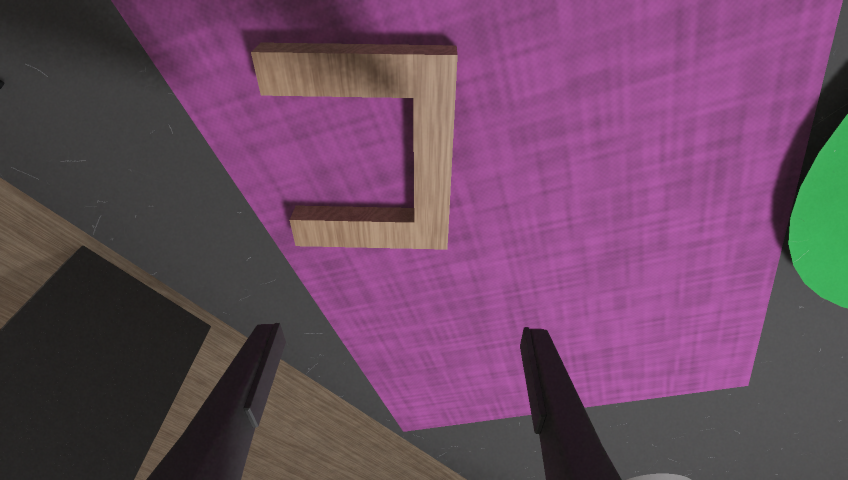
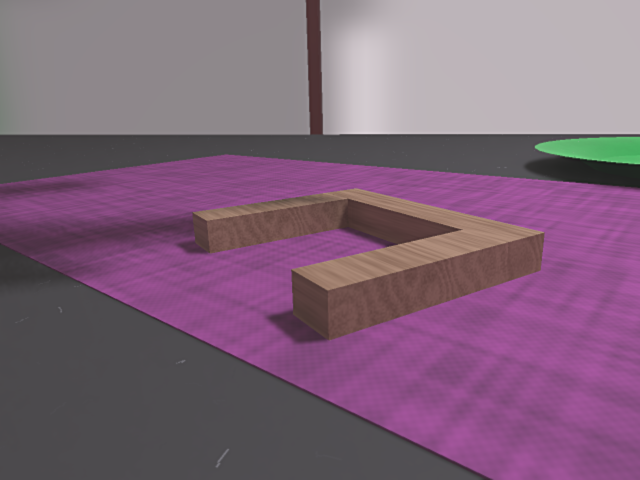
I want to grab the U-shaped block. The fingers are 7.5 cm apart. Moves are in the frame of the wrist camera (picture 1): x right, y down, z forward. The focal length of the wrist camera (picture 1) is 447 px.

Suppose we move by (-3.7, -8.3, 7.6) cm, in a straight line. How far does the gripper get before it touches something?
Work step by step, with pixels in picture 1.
Path of the gripper's tip: (401, 334) to (333, 130)
Height above the table: 11.8 cm to 0.7 cm
After 11.3 cm, a finger hits the U-shaped block at (416, 129).
Answer: About 11.3 cm
